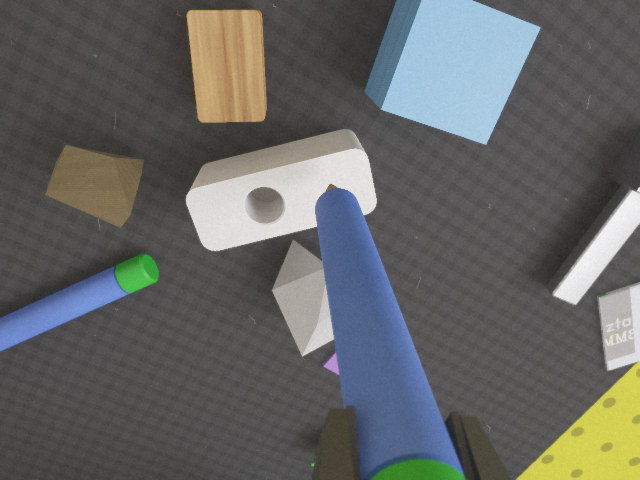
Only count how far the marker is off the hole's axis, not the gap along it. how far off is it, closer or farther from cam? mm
closer, 9.8 mm

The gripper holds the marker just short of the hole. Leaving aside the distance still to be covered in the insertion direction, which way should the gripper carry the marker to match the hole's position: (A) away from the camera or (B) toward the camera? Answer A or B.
A

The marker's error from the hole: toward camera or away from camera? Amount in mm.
Toward camera, 9.8 mm.

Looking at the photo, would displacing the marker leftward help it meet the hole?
Yes

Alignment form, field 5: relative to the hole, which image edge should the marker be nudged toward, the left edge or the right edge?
Left edge

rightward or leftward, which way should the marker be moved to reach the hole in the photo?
leftward
